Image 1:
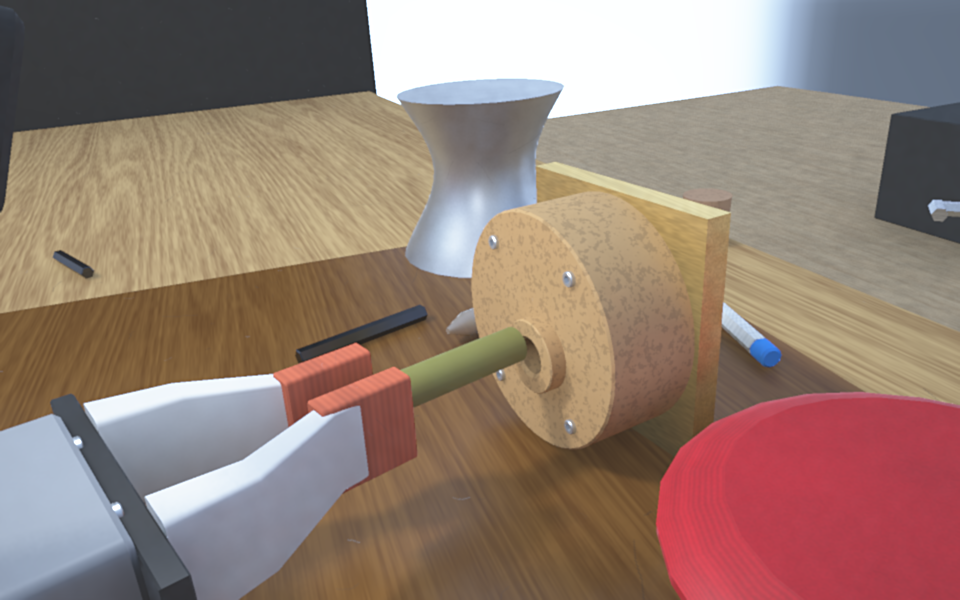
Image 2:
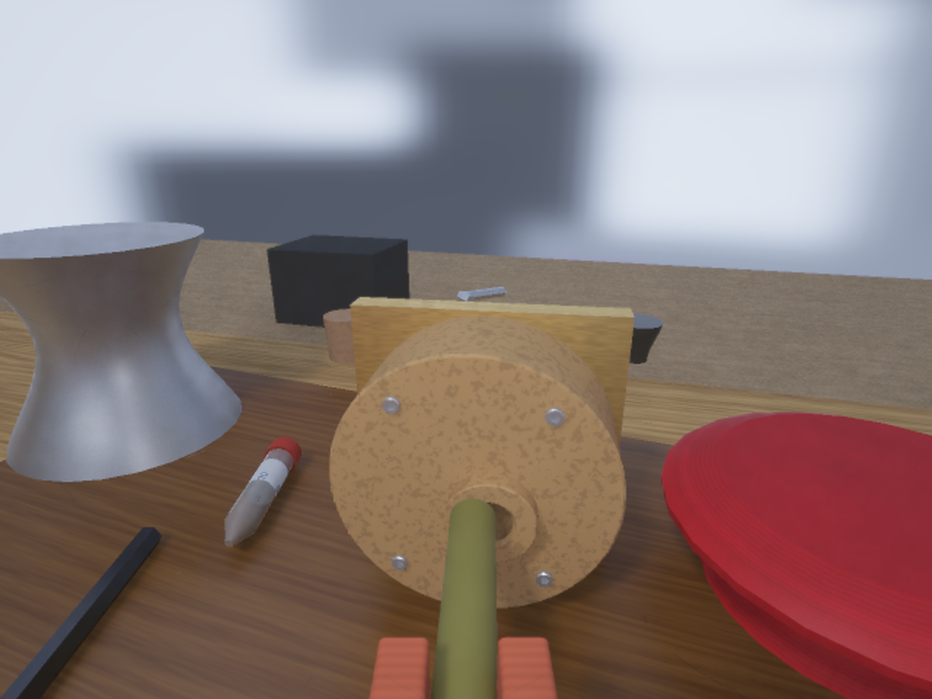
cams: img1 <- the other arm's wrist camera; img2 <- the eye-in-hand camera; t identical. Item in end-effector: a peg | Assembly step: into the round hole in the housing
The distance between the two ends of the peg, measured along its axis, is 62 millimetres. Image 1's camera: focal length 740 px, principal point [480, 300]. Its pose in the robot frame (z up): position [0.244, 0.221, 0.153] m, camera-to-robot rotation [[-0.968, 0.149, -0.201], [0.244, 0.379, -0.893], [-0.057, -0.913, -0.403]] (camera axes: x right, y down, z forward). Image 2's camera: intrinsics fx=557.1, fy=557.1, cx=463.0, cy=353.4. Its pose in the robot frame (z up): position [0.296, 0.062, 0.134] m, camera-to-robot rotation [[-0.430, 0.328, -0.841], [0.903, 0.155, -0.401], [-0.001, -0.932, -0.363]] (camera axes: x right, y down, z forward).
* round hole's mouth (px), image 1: [528, 356]
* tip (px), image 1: [515, 344]
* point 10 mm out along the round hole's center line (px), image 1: [502, 365]
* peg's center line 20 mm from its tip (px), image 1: [465, 364]
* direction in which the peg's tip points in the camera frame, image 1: [0.80, -0.29, 0.53]
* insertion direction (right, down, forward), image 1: [0.86, -0.25, 0.45]
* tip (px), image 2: [472, 517]
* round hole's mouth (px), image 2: [489, 525]
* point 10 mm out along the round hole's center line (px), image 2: [485, 550]
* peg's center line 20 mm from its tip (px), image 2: [470, 573]
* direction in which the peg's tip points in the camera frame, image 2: [0.04, -0.37, 0.93]
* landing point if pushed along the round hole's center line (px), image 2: [473, 512]
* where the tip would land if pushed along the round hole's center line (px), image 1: [520, 342]

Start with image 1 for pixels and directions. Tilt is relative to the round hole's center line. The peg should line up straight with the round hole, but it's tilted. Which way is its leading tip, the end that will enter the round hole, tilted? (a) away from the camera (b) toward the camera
a

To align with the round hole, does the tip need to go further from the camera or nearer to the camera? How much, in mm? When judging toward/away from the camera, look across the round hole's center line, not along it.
1.7 mm nearer

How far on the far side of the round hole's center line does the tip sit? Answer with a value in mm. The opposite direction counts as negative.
1.7

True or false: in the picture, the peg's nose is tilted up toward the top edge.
True

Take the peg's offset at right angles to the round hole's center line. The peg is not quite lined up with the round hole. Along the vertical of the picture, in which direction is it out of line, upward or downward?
Upward

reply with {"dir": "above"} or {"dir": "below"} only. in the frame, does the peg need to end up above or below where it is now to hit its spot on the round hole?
{"dir": "below"}

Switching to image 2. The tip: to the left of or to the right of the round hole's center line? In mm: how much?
4.8 mm left

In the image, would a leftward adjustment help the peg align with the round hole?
No
